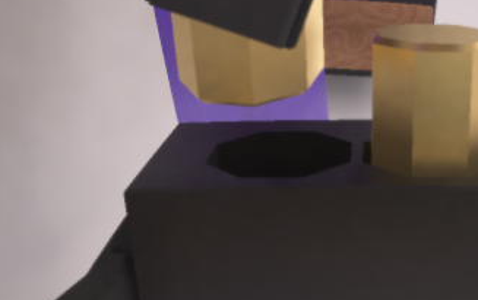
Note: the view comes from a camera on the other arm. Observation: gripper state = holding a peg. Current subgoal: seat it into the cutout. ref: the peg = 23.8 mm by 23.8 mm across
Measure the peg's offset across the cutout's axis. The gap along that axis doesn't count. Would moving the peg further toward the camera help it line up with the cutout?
No
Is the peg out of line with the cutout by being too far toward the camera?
Yes
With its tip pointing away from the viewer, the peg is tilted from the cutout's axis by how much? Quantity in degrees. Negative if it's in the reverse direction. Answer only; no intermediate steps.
+11.5
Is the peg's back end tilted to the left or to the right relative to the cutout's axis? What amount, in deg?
1.3 degrees left
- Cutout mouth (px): (280, 152)
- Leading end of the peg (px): (251, 78)
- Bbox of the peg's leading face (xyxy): [190, 54, 314, 106]
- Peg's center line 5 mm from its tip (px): (249, 52)
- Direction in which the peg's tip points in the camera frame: [-0.01, 0.77, 0.63]
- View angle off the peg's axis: 65.7 degrees
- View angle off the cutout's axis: 71.3 degrees
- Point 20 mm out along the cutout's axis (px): (276, 50)
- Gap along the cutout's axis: 16.3 mm
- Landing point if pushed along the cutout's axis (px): (256, 164)
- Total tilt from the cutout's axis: 11.6 degrees
